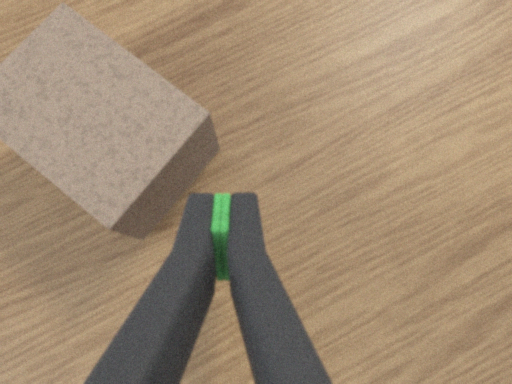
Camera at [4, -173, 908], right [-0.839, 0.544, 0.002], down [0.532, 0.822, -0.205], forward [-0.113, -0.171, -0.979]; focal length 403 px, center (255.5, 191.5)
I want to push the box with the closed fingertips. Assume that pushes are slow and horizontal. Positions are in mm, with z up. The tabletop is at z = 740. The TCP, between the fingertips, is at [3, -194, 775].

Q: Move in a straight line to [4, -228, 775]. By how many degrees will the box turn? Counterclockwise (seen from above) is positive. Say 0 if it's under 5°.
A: 9

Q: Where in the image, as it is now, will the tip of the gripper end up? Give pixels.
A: [168, 138]

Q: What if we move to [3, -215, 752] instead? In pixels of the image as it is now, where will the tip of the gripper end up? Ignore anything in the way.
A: [200, 181]

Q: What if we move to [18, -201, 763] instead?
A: [181, 231]

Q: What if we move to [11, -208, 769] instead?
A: [185, 200]

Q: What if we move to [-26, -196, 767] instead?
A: [289, 174]

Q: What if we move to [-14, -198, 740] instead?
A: [258, 200]

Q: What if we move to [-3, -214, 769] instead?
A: [209, 166]
